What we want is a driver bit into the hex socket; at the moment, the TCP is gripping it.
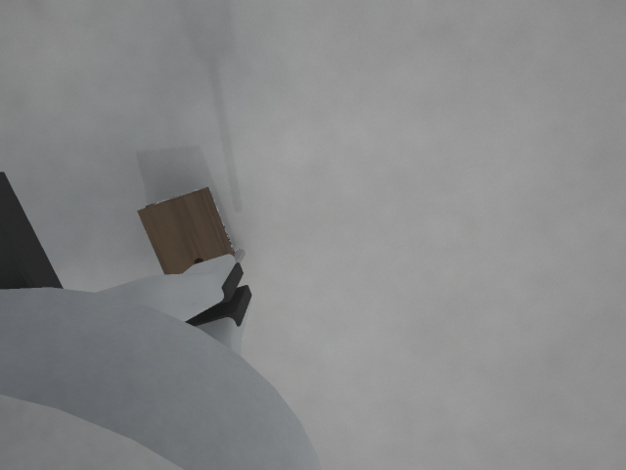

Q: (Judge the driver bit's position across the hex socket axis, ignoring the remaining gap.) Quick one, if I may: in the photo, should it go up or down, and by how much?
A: Down, 5.4 mm

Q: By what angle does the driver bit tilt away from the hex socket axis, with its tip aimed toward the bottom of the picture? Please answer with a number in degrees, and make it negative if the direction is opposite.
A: -1

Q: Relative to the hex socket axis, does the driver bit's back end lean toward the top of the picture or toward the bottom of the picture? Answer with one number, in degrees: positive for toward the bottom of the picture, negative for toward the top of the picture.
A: 1

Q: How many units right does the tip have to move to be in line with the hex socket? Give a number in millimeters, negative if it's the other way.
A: -22.3

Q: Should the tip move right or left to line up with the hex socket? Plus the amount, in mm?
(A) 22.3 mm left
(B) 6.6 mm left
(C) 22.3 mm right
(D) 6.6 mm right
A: A
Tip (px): (240, 252)
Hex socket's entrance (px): (199, 262)
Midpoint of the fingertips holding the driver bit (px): (221, 286)
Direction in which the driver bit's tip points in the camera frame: [0.00, -0.25, 0.97]
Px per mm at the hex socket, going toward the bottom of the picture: 1.8
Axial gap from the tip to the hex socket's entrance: 0.2 mm
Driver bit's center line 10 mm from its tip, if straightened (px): (237, 258)
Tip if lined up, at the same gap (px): (199, 262)
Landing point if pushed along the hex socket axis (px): (240, 252)
